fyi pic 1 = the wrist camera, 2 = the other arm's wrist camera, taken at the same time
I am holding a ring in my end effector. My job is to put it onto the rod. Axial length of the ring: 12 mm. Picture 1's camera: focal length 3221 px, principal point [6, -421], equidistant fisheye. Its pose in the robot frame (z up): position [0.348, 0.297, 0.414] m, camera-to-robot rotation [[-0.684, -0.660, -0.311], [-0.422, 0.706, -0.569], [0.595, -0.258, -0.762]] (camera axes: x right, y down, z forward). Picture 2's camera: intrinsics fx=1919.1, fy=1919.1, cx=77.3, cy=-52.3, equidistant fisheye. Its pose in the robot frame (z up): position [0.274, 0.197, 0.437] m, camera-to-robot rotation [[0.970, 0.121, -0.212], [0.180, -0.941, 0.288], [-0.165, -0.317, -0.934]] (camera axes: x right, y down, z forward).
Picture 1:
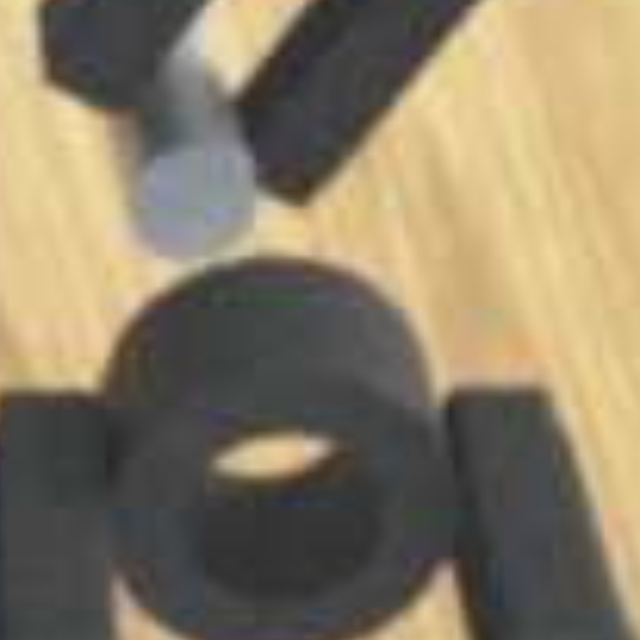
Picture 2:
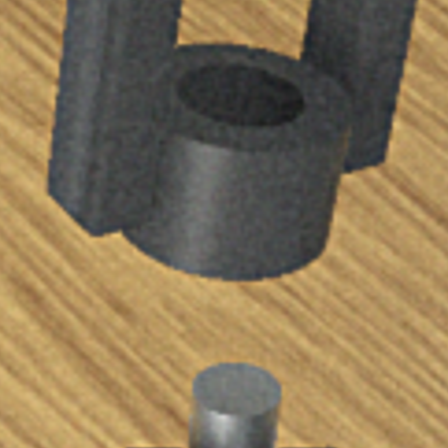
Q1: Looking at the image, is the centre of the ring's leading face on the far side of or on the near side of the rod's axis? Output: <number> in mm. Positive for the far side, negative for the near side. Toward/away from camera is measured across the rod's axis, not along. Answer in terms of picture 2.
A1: 0
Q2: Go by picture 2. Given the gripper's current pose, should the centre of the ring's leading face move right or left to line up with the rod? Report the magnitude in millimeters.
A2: Right, 3 mm
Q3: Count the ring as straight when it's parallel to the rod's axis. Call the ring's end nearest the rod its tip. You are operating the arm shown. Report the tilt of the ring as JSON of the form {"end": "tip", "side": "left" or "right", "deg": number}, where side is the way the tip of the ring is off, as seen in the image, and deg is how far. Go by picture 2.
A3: {"end": "tip", "side": "left", "deg": 5}
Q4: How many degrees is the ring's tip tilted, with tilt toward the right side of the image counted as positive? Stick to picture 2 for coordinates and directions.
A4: -5°
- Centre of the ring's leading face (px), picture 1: [264, 395]
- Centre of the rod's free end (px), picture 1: [192, 205]
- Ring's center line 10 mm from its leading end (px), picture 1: [280, 498]
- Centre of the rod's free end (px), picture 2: [236, 389]
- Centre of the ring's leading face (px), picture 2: [219, 221]
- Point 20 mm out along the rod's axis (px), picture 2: [252, 196]
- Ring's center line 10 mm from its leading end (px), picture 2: [237, 117]
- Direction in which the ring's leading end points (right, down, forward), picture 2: [-0.10, 0.91, 0.41]
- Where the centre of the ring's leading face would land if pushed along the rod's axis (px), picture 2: [208, 383]
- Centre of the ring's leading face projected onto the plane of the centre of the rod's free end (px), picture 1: [220, 232]
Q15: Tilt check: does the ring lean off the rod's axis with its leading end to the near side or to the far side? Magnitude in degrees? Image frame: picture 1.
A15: Far side, 3°
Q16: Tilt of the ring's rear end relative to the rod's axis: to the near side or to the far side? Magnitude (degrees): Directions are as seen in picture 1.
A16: Near side, 3°
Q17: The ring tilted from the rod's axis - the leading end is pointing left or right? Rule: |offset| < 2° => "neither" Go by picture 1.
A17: Right
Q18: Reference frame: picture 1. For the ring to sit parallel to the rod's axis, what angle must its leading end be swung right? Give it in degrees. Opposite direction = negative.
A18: -3
